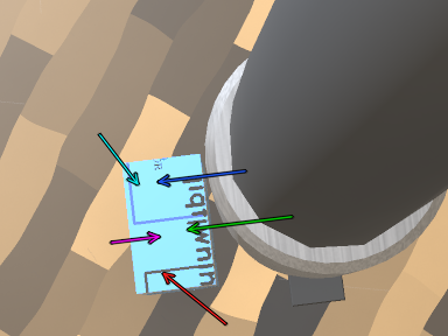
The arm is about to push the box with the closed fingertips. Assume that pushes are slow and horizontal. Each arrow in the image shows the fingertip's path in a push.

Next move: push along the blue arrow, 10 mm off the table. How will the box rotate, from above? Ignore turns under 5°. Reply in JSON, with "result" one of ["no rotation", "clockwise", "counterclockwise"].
{"result": "counterclockwise"}
